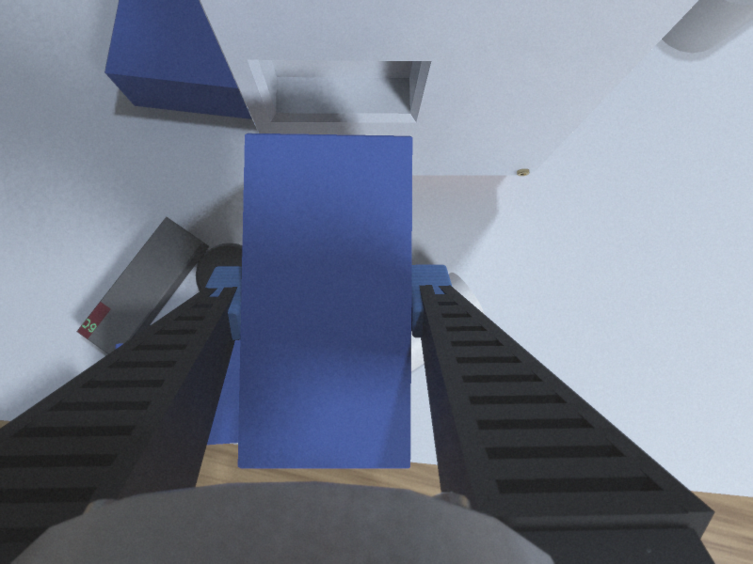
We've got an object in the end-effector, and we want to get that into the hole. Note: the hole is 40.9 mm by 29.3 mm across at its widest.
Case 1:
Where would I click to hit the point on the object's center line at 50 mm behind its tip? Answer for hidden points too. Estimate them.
[330, 341]

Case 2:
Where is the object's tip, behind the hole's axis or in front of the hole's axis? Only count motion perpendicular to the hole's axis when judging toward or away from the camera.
In front

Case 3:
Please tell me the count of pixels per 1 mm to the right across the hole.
3.6

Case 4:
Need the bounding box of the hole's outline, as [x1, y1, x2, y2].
[257, 64, 422, 119]

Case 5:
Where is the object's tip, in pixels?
[332, 151]

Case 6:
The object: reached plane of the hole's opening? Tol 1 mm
No

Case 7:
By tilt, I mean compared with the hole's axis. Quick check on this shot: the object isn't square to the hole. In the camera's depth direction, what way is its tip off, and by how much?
Toward the camera, 5.8°

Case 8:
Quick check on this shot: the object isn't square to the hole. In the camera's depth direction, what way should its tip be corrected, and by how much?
Away from the camera, 5.8°

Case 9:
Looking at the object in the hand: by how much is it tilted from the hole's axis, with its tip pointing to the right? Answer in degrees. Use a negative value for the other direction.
0.8

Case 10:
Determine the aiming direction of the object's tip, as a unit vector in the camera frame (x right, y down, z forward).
[0.01, -1.00, 0.04]

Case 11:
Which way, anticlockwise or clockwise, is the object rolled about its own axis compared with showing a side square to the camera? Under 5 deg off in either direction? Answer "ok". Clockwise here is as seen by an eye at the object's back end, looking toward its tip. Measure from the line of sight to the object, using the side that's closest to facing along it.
ok

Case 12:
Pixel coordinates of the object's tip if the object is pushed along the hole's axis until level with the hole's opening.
[332, 87]

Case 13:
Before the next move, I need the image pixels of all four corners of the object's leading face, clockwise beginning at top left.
[247, 133], [410, 135], [402, 166], [268, 164]

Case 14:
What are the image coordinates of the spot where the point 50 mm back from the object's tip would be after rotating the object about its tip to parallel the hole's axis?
[332, 342]
